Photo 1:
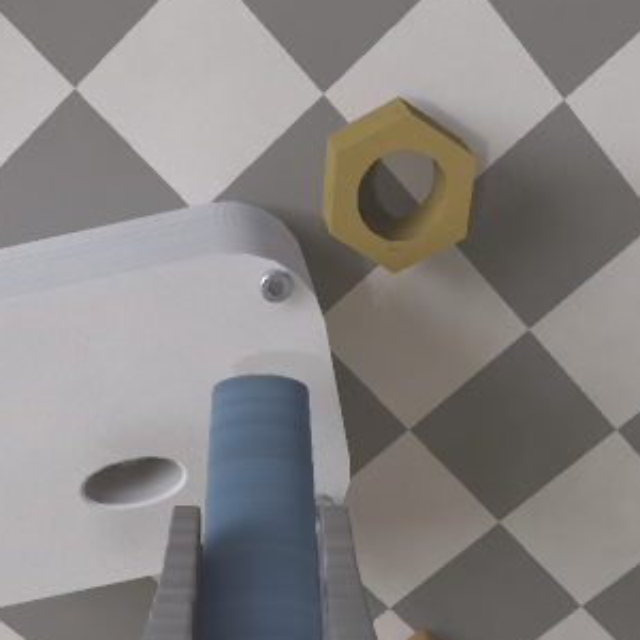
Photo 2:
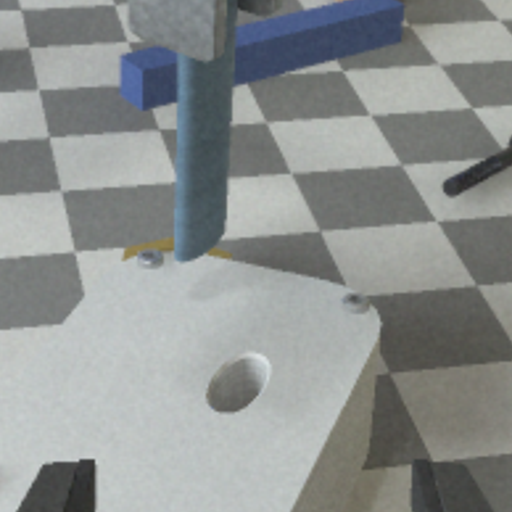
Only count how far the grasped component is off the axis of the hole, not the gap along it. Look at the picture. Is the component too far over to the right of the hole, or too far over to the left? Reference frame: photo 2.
left

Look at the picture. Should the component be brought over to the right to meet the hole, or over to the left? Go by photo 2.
right

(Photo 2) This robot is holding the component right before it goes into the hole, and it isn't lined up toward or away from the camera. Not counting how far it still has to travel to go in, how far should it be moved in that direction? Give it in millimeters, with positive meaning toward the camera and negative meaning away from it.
+23.9 mm

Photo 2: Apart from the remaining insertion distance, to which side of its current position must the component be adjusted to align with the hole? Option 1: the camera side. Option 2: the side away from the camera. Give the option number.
1

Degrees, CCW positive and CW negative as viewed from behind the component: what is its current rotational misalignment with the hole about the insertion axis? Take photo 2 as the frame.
-11°

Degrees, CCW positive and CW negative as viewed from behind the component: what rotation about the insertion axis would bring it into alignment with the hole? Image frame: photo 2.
11°

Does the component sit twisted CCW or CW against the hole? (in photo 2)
It sits twisted 11° CW.

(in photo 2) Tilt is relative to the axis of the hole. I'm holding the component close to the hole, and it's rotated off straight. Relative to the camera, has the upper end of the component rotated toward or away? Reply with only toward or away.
toward

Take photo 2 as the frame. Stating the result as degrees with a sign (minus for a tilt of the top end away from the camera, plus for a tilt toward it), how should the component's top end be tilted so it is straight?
-6°
